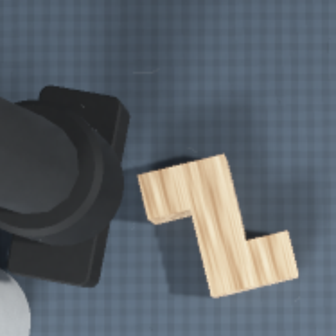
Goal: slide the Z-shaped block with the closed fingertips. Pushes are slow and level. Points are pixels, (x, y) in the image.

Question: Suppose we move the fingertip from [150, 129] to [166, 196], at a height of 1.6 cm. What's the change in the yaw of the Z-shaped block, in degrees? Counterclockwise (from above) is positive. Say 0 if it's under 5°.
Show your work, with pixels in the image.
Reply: In the image, it goes mostly down.
The center of mass is at [219, 227].
The push's line passes left of the center of mass.
Pushing down, left of the center of mass, turns it counterclockwise.
Answer: 15
